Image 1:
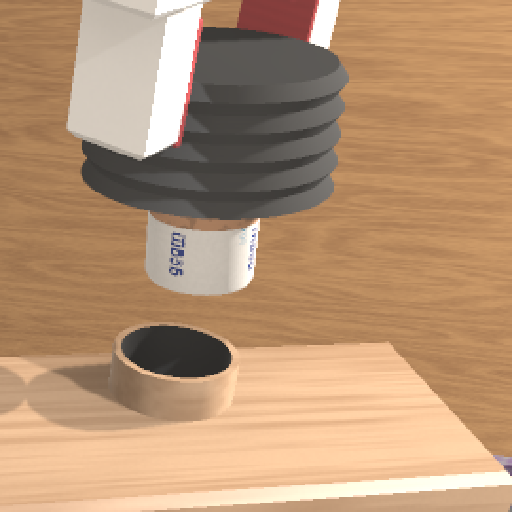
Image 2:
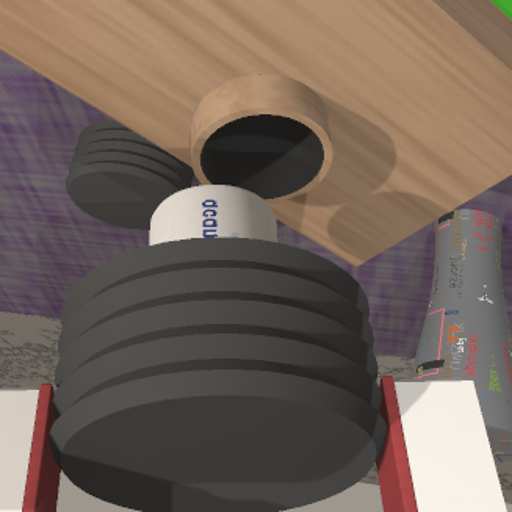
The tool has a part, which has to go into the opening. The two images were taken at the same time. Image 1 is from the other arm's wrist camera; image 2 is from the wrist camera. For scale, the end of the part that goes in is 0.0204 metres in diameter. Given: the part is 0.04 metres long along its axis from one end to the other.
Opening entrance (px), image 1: (176, 351)
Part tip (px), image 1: (198, 275)
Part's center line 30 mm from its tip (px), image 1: (212, 111)
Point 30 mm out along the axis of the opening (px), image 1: (199, 196)
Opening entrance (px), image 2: (262, 159)
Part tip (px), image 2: (213, 221)
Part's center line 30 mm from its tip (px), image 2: (217, 396)
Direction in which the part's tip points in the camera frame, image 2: [-0.02, -0.75, 0.66]
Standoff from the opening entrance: 12.0 mm
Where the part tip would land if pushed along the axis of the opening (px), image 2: (212, 166)
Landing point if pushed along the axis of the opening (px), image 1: (190, 333)

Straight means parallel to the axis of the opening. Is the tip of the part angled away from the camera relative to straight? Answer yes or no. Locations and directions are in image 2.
no

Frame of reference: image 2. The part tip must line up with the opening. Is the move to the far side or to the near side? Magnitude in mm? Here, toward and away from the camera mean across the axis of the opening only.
Near side, 1.3 mm

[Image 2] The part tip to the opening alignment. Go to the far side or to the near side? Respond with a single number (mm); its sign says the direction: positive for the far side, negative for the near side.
-1.3
